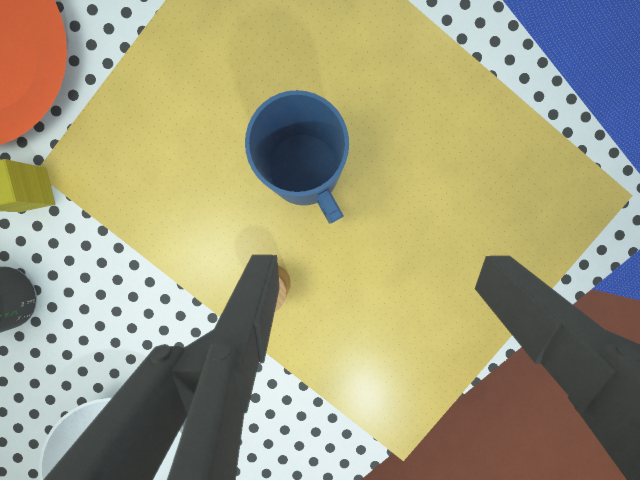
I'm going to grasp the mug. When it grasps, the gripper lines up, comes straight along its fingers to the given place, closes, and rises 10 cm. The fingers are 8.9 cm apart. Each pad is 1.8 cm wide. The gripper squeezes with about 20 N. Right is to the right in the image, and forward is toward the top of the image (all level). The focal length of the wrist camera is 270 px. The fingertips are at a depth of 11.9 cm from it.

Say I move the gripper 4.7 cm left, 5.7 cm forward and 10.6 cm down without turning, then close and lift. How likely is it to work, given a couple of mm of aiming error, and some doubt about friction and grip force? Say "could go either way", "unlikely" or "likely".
could go either way

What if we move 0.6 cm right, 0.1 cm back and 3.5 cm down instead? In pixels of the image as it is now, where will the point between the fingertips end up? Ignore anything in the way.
(376, 264)

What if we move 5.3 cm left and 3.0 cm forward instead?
(258, 203)

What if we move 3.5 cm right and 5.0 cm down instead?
(416, 258)

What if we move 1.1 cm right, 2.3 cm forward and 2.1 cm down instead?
(390, 220)
